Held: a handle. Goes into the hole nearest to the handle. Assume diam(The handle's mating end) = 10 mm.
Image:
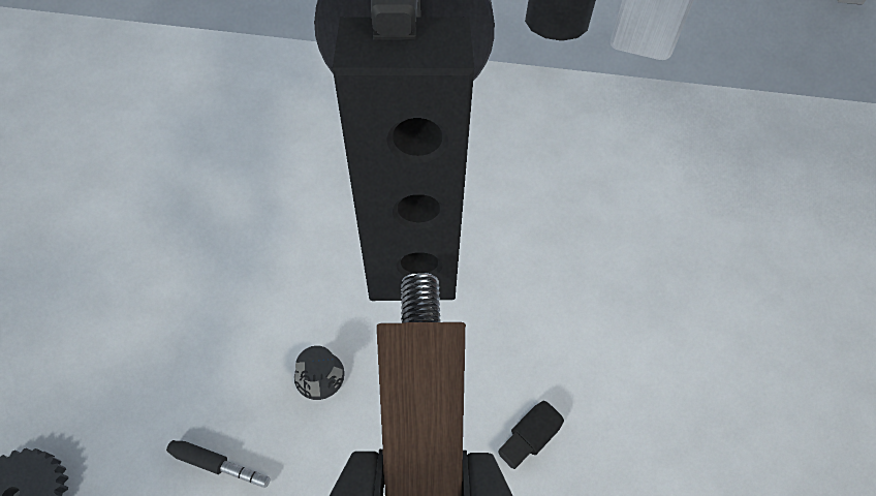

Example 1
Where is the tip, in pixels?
(420, 281)
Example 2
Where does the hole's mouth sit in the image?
(419, 266)
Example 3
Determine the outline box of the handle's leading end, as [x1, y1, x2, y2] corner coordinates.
[401, 271, 438, 290]
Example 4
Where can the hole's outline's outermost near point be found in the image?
(419, 255)
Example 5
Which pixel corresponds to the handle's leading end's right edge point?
(438, 281)
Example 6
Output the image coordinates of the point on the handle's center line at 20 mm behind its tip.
(421, 353)
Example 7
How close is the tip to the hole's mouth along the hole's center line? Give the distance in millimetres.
9.4 mm
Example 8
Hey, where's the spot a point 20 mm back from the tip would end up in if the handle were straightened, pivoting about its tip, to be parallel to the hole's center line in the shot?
(420, 352)
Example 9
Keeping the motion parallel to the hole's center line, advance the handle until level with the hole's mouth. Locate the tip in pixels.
(420, 252)
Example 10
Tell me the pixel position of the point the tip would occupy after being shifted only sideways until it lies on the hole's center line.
(419, 295)
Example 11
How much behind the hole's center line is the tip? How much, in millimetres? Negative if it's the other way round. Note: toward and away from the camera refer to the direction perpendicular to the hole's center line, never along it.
-6.7
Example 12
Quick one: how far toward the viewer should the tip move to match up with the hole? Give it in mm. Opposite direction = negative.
-6.7
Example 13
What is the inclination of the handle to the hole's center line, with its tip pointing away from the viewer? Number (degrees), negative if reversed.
-2
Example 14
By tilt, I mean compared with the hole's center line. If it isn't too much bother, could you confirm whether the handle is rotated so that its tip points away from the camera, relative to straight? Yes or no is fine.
No
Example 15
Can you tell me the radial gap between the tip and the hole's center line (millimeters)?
6.7
